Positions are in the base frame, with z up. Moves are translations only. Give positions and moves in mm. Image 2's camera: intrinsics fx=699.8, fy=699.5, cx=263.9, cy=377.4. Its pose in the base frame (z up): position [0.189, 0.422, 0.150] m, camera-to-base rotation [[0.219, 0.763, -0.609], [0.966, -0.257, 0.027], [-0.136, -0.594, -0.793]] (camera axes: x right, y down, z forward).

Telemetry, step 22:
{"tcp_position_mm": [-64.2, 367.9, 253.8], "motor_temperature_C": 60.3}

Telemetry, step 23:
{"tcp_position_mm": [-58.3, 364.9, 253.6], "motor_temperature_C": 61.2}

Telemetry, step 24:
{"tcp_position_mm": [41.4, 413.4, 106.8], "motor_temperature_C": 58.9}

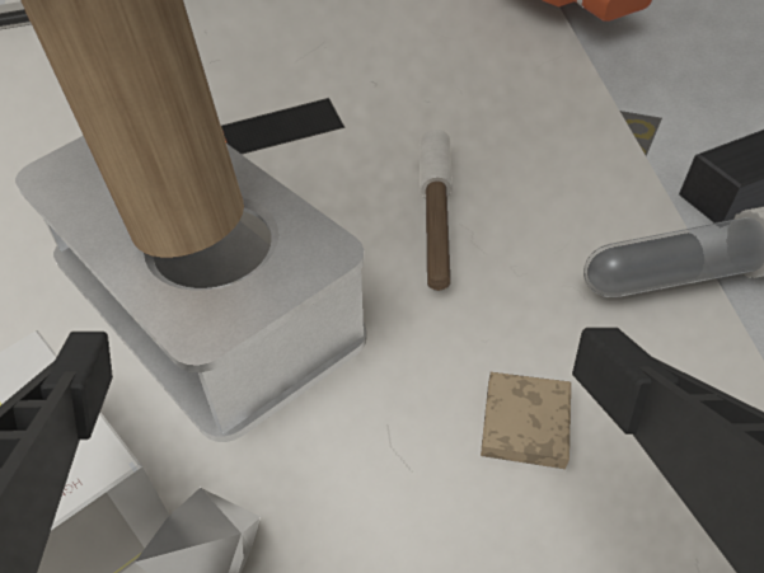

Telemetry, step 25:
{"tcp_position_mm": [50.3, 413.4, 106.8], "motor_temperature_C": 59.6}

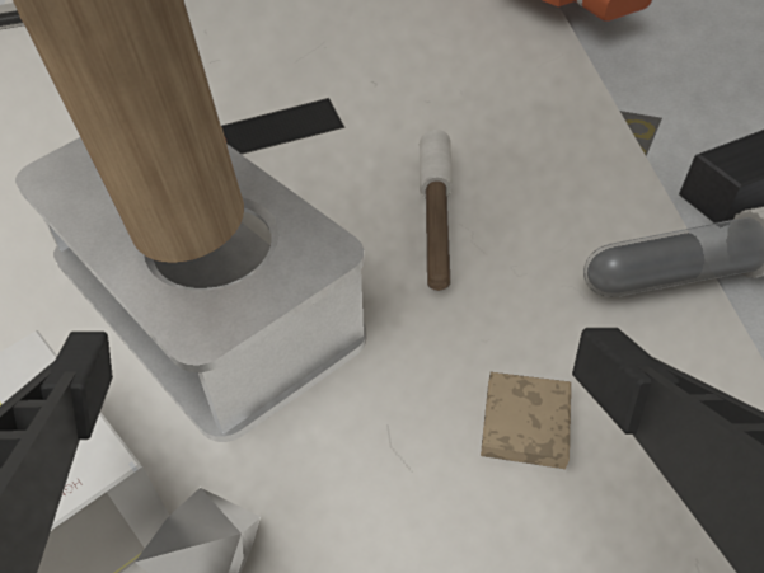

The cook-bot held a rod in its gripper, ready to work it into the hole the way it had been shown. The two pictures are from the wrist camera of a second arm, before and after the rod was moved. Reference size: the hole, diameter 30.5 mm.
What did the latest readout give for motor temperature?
59.6 C
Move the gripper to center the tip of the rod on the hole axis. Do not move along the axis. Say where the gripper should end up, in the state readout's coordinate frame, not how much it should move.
[56.5, 417.8, 106.8]
